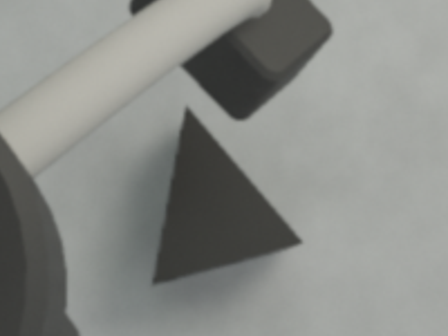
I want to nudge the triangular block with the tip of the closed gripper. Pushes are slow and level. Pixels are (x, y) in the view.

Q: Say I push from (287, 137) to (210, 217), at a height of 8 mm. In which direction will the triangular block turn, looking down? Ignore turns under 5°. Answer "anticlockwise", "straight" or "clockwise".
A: straight
